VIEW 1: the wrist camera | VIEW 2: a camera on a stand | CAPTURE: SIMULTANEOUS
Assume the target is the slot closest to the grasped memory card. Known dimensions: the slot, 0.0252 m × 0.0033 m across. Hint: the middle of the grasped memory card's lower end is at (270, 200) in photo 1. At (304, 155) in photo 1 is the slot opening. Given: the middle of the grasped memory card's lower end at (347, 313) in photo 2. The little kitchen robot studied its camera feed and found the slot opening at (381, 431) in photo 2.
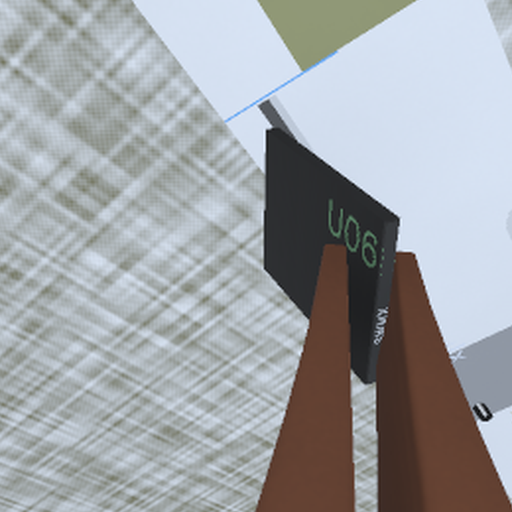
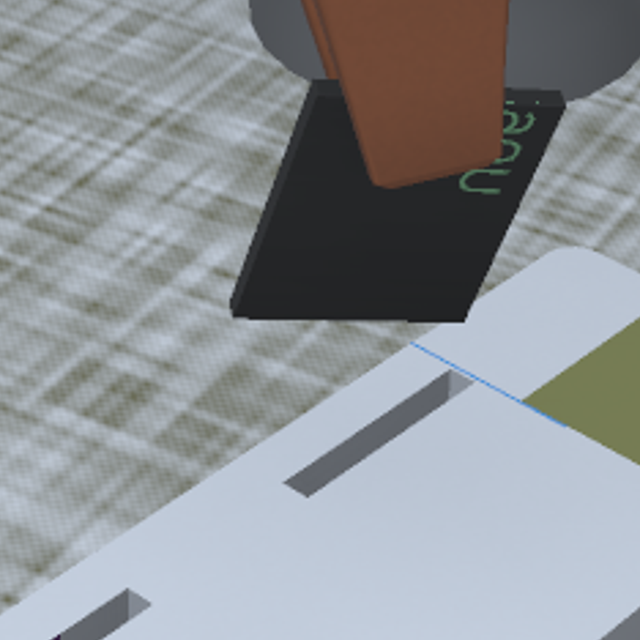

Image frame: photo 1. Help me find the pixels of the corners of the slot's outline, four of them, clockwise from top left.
(257, 105), (275, 94), (346, 199), (330, 208)
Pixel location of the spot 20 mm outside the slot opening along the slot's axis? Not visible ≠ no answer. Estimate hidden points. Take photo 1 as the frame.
(330, 231)
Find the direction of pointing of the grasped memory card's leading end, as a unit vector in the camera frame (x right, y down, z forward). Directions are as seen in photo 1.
[-0.39, -0.48, 0.79]
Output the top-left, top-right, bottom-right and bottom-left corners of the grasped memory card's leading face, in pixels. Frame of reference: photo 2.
(228, 303), (458, 307), (463, 324), (232, 320)
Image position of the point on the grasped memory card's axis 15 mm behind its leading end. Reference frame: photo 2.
(389, 214)
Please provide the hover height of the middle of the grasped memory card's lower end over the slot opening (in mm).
10 mm
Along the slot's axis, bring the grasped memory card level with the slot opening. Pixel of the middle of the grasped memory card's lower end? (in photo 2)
(344, 390)
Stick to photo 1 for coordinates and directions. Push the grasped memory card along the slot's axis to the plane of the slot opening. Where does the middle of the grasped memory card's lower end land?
(261, 167)
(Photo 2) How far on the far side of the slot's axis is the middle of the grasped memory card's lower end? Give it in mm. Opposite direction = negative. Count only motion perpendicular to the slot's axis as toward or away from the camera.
6
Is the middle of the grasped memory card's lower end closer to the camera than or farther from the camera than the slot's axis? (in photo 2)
Farther
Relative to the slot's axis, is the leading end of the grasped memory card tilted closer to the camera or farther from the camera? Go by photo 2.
Farther
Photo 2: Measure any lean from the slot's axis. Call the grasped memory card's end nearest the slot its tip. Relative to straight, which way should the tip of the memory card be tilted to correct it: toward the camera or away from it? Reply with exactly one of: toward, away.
toward
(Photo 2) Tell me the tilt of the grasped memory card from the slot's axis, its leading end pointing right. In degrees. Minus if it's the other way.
-14
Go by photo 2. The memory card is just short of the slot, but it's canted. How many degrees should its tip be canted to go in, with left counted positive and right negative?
-14°
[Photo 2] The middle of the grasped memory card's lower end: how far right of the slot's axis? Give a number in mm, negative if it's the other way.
-4
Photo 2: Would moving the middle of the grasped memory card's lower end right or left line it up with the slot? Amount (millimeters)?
Right, 4 mm
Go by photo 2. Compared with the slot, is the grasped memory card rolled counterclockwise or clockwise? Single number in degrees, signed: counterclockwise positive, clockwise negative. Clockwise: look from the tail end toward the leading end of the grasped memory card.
-35
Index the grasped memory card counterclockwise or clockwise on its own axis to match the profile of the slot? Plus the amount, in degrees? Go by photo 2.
Counterclockwise, 35°
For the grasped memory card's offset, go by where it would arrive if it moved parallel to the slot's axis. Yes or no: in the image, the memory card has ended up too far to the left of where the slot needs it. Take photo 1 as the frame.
Yes
